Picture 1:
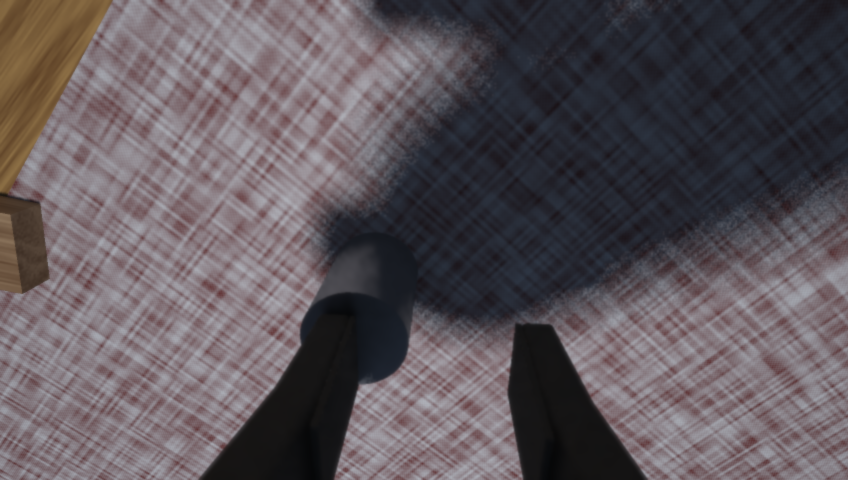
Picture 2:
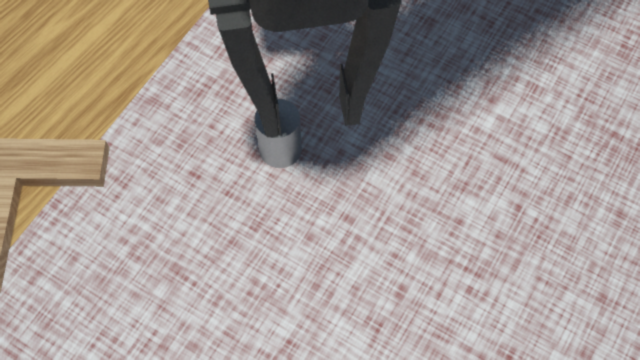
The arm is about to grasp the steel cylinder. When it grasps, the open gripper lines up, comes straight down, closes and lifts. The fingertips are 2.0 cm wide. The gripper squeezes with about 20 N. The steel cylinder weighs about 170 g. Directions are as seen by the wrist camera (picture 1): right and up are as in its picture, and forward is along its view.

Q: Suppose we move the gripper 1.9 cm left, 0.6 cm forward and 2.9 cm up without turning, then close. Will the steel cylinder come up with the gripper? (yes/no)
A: no

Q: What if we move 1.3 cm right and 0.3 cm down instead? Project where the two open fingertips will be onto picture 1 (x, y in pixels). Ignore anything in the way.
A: (412, 365) and (566, 373)

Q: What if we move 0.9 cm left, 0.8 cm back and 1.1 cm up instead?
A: (313, 311) and (478, 318)

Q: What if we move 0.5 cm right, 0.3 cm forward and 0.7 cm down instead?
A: (379, 377) and (529, 384)

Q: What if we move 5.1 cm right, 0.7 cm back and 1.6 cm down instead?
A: (576, 429) and (743, 437)

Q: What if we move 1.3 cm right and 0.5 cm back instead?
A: (411, 357) and (572, 364)

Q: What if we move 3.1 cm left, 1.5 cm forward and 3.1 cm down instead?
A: (251, 449) and (386, 457)
